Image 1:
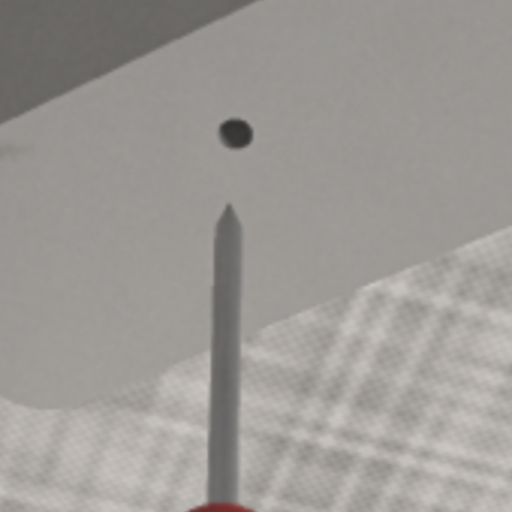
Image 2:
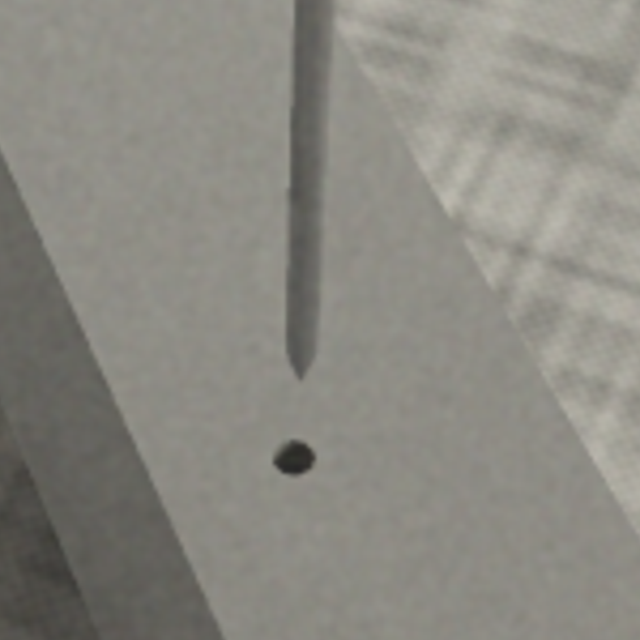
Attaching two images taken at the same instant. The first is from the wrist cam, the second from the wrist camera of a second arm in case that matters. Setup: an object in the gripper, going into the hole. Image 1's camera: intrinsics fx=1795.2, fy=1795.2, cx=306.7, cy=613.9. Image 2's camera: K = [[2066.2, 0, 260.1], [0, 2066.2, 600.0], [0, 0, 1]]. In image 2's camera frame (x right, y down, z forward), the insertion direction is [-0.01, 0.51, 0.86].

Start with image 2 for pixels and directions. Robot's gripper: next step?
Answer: It's lined up and straight, so guide it straight in.

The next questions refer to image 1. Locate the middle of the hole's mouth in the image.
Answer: (235, 134)

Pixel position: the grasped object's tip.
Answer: (229, 205)

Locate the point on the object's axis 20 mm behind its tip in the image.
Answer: (225, 380)

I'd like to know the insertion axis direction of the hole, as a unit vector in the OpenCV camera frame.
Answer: [-0.02, -0.74, 0.67]

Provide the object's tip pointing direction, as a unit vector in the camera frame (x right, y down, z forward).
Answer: [-0.02, -0.74, 0.67]

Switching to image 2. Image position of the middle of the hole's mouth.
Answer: (293, 457)

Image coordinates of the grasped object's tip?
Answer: (300, 378)

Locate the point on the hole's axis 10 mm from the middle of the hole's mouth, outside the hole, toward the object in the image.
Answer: (297, 363)

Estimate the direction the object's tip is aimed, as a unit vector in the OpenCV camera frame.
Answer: [-0.01, 0.51, 0.86]

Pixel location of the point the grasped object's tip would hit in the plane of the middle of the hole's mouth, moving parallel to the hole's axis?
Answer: (297, 462)

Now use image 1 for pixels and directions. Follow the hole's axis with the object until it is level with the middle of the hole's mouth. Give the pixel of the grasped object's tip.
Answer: (230, 137)
